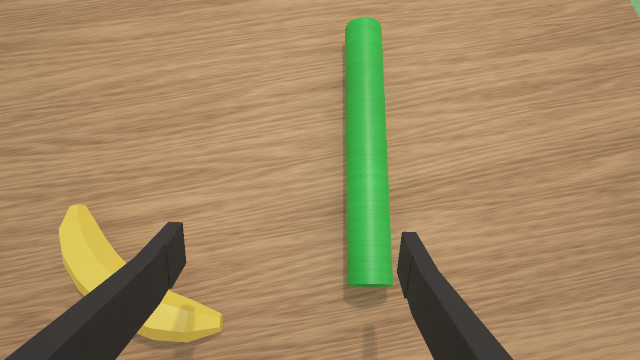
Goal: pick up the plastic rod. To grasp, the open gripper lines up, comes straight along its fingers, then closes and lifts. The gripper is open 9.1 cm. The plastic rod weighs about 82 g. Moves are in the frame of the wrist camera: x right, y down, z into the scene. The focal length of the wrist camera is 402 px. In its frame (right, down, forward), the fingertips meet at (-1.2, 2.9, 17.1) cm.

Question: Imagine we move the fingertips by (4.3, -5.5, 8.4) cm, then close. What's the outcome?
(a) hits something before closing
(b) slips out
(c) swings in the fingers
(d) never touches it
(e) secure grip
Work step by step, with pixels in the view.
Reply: Open fingertips: (297, 135) and (440, 141)
Their height above the table: 1.5 cm
Way in: clear.
The fingers overlap it by 2.3 cm from their tips.
Width at the pads: 2.5 cm
Once gripped, the pads press on it head-on.
Weight: about 82 g
Center of mass: (366, 143)
The pads can hold that.
Answer: e

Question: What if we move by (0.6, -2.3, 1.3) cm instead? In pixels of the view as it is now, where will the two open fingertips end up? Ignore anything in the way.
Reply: (207, 187) and (406, 195)

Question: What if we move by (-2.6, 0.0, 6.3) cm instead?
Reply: (177, 226) and (333, 232)

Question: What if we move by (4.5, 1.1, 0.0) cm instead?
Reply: (291, 268) and (506, 277)

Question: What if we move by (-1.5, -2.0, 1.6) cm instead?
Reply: (163, 194) and (359, 203)
